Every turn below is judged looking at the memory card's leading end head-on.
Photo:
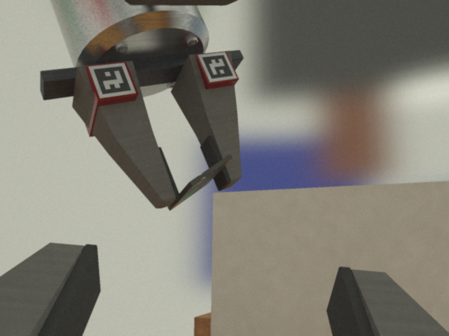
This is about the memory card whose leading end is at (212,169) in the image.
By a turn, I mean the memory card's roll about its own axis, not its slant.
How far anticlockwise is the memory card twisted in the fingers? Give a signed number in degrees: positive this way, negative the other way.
17
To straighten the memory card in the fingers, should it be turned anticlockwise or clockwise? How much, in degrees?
17° clockwise
